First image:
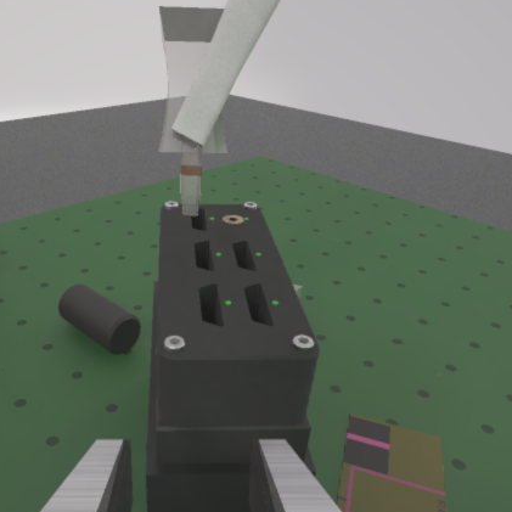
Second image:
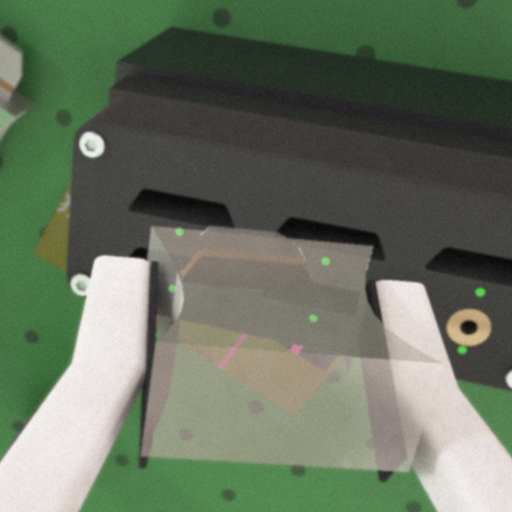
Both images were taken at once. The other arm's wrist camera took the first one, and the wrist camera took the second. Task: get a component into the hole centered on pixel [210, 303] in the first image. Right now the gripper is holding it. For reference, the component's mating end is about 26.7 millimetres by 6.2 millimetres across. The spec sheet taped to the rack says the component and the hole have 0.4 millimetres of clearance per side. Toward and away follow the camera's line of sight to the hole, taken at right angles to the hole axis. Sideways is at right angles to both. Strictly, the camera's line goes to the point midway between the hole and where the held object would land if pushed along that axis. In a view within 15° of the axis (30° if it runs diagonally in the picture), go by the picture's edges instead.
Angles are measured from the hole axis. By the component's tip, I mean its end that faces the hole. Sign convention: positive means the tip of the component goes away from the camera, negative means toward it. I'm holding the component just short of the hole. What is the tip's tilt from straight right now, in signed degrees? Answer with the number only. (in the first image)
-16
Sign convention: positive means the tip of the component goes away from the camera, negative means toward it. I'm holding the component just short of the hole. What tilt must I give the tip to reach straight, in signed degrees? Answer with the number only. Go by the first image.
16
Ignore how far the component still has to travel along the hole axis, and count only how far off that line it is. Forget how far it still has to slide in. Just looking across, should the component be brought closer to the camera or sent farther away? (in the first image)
closer
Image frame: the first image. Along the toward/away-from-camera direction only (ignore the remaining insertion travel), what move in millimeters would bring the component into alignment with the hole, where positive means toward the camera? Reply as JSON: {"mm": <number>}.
{"mm": 18}
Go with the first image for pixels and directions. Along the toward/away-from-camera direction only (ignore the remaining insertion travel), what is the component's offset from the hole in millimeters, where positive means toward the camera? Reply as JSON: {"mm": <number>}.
{"mm": -18}
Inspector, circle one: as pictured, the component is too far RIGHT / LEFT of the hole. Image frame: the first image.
Left
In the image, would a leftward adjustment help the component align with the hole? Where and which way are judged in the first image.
No
